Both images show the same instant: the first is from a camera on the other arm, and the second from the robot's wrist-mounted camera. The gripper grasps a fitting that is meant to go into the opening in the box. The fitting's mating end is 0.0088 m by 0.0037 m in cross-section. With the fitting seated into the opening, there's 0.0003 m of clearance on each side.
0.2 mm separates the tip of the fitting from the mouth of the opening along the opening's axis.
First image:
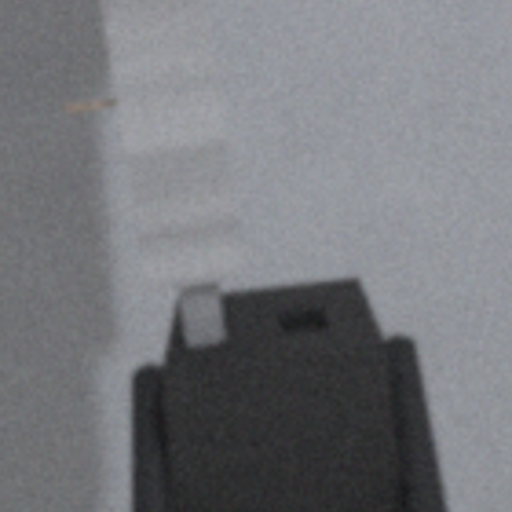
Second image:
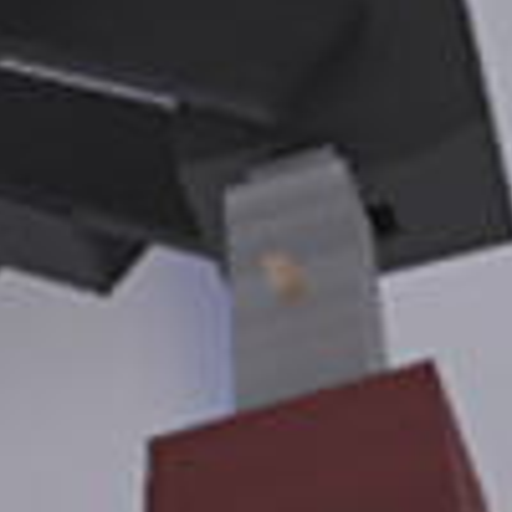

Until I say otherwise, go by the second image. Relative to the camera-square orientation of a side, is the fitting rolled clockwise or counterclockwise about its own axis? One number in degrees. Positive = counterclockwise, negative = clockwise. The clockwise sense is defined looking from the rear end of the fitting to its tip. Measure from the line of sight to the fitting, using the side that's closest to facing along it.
13
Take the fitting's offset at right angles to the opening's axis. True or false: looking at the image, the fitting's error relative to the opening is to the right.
False
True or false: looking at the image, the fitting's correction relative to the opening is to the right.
True
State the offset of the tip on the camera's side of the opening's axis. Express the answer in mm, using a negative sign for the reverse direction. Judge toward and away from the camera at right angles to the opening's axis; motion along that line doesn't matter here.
9.0
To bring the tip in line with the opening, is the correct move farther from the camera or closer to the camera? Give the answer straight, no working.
farther
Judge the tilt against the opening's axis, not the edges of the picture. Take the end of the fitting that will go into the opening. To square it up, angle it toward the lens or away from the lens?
Toward the lens
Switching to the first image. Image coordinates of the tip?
[206, 334]
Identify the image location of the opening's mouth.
[301, 318]
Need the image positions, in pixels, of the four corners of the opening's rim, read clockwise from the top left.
[280, 310], [319, 305], [324, 326], [282, 331]
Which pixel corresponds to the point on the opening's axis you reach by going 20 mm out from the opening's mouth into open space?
[284, 128]
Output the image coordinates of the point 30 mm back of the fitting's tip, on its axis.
[161, 40]
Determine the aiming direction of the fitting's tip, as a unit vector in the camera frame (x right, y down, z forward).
[0.14, 0.99, 0.06]
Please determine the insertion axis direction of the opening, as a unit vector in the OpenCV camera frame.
[0.09, 0.99, 0.06]
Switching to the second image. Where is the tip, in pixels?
[295, 171]
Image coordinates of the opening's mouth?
[351, 230]
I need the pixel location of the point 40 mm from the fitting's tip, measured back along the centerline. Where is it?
[321, 462]
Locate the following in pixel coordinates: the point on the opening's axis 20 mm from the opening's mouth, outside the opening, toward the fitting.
[368, 370]
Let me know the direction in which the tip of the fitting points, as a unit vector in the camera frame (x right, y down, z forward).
[-0.17, -0.57, 0.80]
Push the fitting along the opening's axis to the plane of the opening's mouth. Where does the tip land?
[295, 169]
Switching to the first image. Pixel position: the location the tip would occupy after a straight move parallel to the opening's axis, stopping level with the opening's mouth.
[206, 337]
